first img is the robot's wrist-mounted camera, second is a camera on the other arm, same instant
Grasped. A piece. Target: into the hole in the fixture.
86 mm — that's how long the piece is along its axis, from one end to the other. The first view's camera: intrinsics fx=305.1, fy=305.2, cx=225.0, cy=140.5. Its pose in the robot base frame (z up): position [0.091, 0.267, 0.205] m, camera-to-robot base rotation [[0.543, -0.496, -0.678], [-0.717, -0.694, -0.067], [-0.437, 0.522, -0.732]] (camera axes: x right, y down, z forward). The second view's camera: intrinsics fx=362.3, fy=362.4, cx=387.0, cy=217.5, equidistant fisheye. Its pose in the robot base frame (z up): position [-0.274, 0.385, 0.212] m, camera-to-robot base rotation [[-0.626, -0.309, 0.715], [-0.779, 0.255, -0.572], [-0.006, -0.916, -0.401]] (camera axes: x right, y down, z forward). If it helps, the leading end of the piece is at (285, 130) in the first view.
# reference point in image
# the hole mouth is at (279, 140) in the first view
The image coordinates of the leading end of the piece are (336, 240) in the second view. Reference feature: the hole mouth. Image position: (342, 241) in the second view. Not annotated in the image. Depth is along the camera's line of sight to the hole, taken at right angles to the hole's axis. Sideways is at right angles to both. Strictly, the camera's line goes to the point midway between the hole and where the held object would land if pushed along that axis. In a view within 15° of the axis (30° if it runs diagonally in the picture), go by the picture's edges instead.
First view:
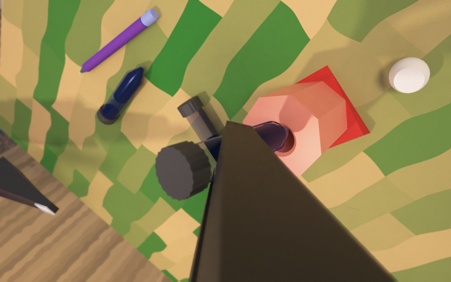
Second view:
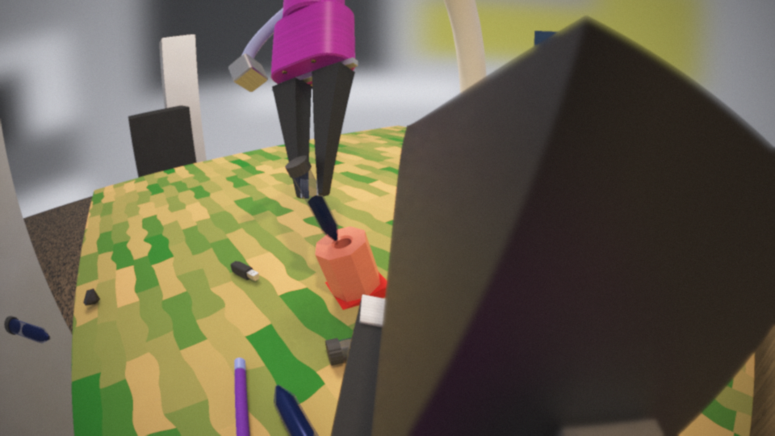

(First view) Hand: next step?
Tilt the piece's back end 6 deg toward the bottom of the picture, pivoting on its tip. Move the piece 2.5 mm toward the bottom of the picture and 7.1 mm further from the camera. Then push it straight in.
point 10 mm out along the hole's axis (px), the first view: (271, 145)
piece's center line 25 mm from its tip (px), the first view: (262, 139)
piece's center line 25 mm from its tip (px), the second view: (325, 219)
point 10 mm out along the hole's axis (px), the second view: (338, 233)
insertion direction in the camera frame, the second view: [0.24, 0.83, 0.50]
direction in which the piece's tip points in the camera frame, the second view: [0.33, 0.78, 0.53]
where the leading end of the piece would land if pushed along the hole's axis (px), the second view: (336, 240)
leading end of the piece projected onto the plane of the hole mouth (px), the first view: (285, 130)
